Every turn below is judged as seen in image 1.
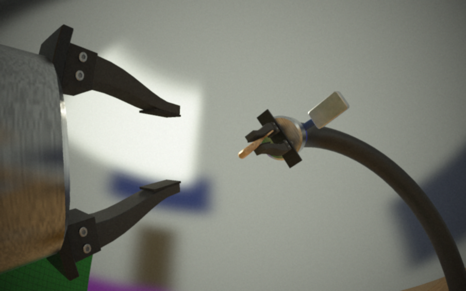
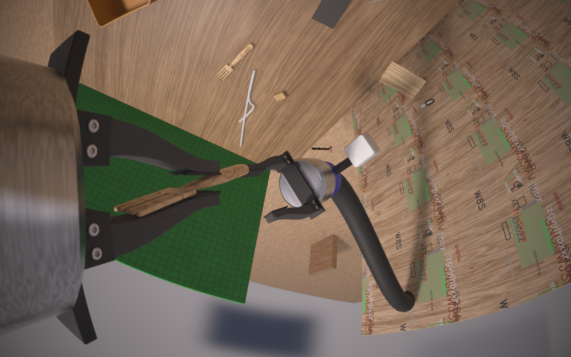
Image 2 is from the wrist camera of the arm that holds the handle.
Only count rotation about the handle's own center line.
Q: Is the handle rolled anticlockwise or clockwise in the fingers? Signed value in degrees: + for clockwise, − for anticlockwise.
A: -1
